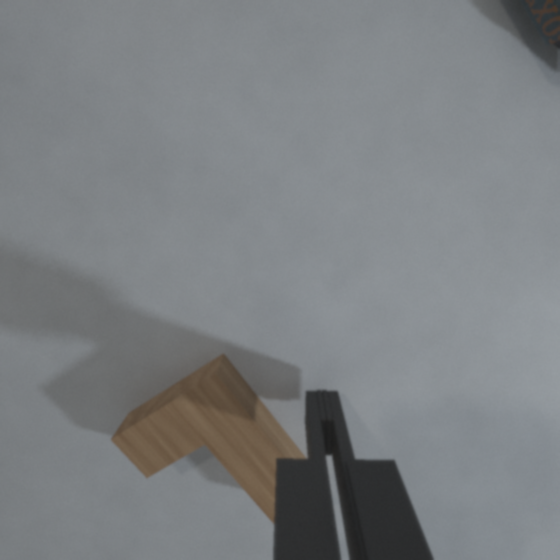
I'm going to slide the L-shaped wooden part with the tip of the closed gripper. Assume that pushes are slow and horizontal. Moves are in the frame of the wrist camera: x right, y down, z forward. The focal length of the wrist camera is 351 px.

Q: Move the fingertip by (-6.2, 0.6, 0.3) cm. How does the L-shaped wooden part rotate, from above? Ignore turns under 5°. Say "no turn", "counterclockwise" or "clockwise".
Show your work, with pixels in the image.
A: The push goes from (321, 405) to (175, 417).
In the image, it goes mostly left.
The center of mass is at (228, 439).
The push's line passes above the center of mass.
Pushing left, above the center of mass, turns it counterclockwise.
Answer: counterclockwise
